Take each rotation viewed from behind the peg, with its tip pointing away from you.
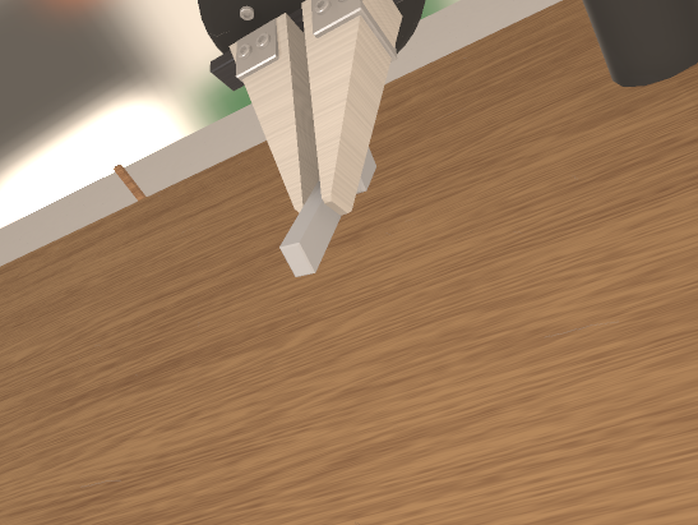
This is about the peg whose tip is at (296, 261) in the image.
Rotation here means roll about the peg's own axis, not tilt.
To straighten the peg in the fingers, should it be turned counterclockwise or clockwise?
Clockwise
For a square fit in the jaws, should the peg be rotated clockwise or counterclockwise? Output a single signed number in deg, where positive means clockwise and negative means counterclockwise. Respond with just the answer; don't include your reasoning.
4
